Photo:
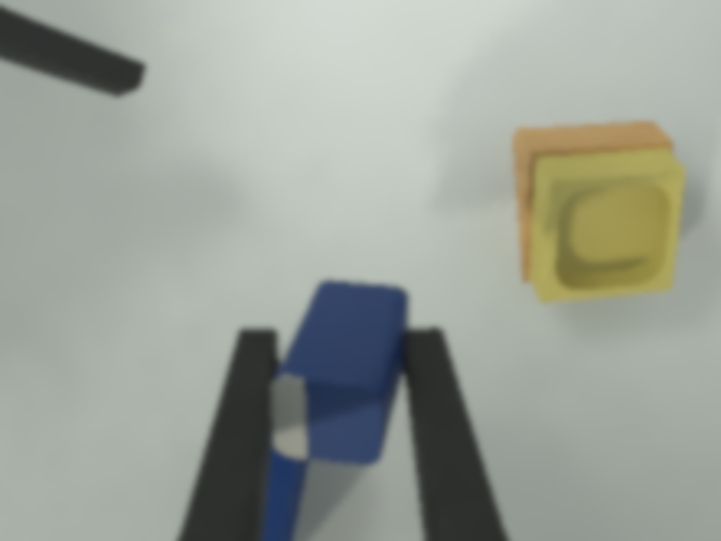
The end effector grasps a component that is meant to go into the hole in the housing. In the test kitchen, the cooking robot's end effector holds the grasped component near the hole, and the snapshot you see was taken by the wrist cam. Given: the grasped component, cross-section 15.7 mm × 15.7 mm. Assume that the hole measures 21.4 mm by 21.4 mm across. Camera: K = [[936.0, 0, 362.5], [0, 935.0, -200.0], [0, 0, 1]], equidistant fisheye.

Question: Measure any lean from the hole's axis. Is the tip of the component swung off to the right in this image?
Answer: Yes.
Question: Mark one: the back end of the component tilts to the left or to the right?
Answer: left
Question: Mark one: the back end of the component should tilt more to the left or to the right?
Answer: right
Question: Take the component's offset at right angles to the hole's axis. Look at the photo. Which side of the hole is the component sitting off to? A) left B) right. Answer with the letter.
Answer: A
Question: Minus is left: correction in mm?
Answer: 45.5 mm
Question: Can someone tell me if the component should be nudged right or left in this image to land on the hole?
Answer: It should be nudged right.
